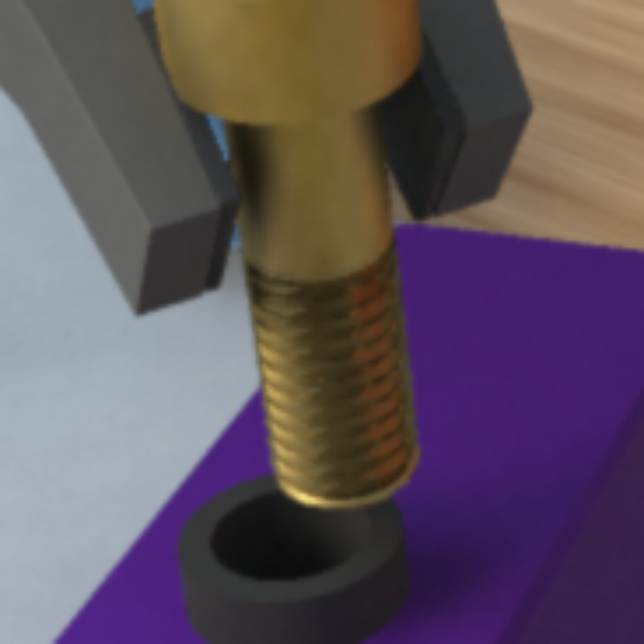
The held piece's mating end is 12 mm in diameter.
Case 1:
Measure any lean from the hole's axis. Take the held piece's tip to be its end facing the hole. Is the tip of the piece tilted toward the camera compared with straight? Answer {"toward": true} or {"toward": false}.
{"toward": false}
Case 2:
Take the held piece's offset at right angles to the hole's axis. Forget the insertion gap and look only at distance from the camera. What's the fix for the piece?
Move it toward the camera.
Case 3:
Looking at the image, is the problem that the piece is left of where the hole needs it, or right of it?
It's right of it.
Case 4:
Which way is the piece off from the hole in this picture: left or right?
right
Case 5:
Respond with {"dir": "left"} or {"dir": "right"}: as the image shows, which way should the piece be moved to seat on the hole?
{"dir": "left"}
